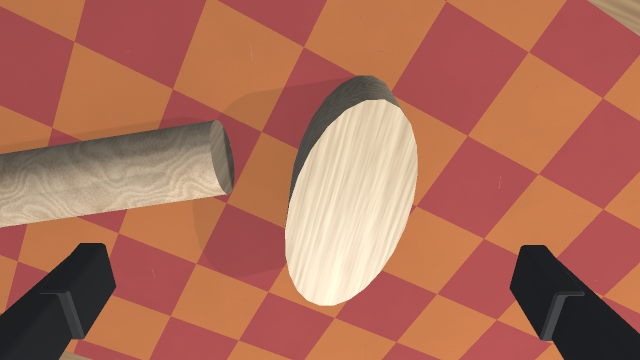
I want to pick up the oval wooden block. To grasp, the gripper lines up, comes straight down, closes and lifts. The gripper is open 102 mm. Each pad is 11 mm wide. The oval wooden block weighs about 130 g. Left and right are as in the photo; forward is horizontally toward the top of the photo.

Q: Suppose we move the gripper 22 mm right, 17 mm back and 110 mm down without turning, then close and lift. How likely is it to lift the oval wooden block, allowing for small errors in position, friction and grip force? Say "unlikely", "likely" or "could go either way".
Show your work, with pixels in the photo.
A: Open fingertips: [257, 155] and [459, 156]
Their height above the table: 17 mm
Way in: clear.
The fingers overlap it by 27 mm from their tips.
Width at the pads: 55 mm
Once gripped, the pads press on it about 10° from head-on.
Weight: about 130 g
Center of mass: [345, 193], 19 mm horizontally from the middle of where it's gripped
The pads can hold that.
Answer: likely
